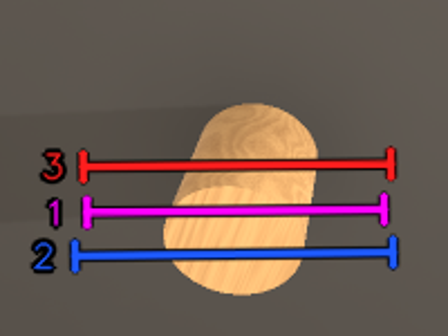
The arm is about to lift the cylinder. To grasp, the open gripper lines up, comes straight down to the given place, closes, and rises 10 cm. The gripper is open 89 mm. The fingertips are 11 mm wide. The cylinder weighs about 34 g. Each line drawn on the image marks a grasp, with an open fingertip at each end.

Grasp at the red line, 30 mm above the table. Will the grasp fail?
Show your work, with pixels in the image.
Open fingertips: (83, 166) and (390, 163)
Way in: clear.
The fingers overlap it by 16 mm from their tips.
Width at the pads: 36 mm
Once gripped, the pads press on it about 10° from head-on.
Weight: about 34 g
Center of mass: (247, 195), 16 mm horizontally from the middle of where it's gripped
The pads can hold that.
Answer: No
